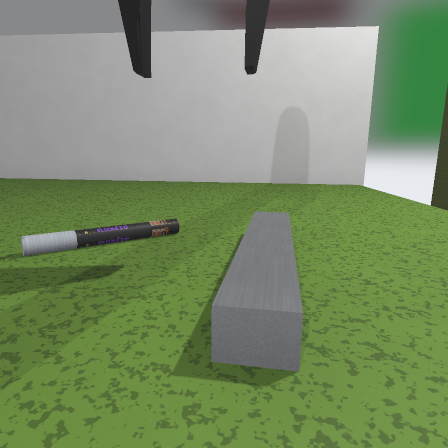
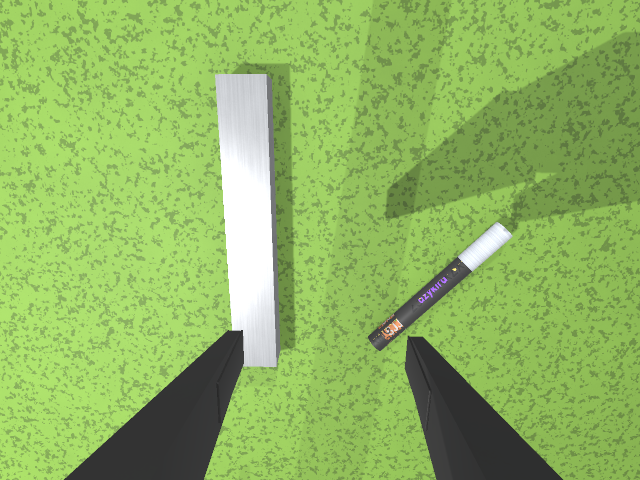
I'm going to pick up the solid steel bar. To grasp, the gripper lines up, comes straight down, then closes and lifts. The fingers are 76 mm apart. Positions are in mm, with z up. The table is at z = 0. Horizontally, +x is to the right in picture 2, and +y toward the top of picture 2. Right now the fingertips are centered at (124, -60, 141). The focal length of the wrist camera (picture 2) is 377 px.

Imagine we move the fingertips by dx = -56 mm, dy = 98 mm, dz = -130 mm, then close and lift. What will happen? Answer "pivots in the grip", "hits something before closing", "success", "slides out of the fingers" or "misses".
pivots in the grip

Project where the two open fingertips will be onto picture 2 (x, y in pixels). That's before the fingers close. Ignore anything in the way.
(200, 133) and (302, 136)

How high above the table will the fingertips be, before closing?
11 mm

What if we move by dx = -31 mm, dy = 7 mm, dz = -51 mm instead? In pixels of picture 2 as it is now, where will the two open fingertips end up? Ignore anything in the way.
(210, 290) and (336, 294)

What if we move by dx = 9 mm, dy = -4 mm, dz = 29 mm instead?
(250, 394) and (442, 401)
